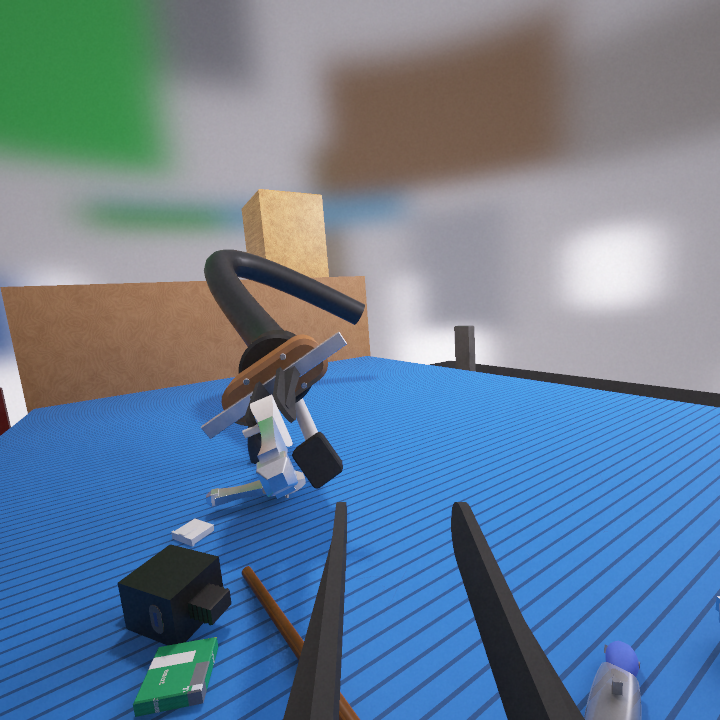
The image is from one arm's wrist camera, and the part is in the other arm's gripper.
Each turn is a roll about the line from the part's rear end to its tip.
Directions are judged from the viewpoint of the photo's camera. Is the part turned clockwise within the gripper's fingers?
Yes
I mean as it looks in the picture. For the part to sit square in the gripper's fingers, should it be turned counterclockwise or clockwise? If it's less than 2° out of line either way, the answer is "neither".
Counterclockwise
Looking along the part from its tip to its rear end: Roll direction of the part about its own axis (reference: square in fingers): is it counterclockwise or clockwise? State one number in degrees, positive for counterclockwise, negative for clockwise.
-13.5
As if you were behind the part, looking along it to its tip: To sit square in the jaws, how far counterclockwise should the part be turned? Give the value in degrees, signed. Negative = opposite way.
-13.5
